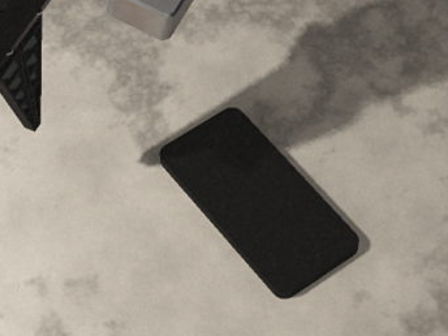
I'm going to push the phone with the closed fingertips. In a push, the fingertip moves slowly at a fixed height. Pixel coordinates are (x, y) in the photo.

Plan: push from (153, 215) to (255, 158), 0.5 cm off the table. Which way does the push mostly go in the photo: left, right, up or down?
right

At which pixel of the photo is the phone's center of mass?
(257, 199)

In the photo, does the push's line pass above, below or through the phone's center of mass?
Above it

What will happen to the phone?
It slides, and turns clockwise by about 35° (seen from above).
